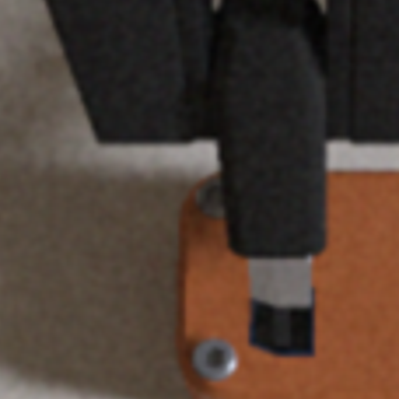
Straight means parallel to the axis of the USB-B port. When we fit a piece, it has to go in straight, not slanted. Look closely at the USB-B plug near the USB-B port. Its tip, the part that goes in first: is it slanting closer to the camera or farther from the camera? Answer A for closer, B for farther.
A
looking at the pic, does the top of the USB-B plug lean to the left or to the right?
left
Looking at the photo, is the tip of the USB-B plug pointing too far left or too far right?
It's pointing too far right.
